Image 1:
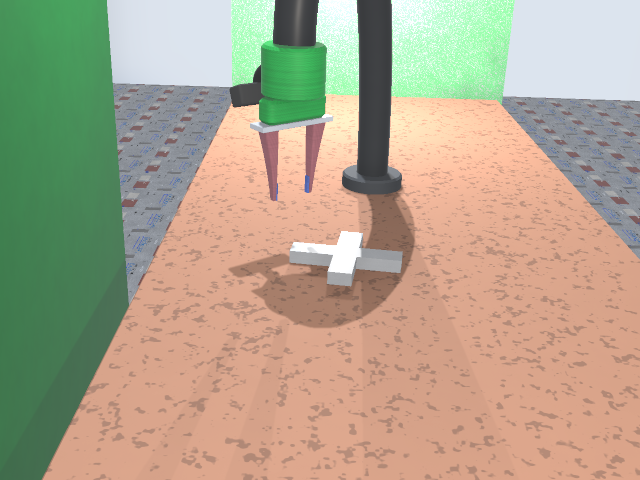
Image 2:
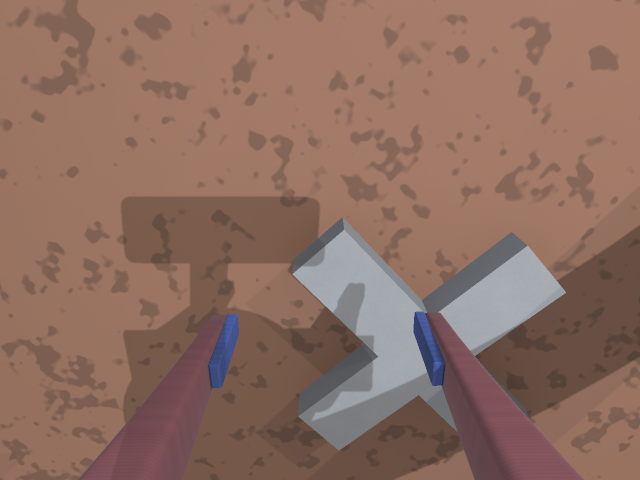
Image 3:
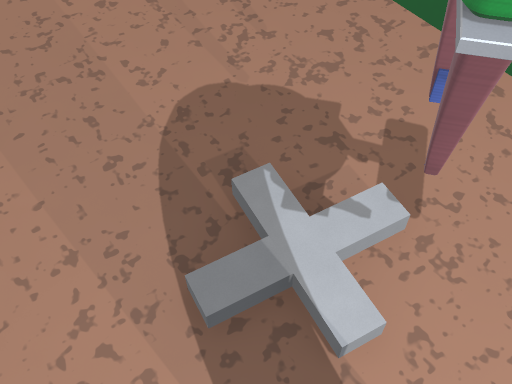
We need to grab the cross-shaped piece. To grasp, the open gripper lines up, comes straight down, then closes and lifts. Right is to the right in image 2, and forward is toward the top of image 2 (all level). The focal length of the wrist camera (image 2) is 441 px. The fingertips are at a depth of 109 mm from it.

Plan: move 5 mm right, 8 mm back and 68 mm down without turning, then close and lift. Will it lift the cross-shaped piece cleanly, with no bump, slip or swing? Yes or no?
No
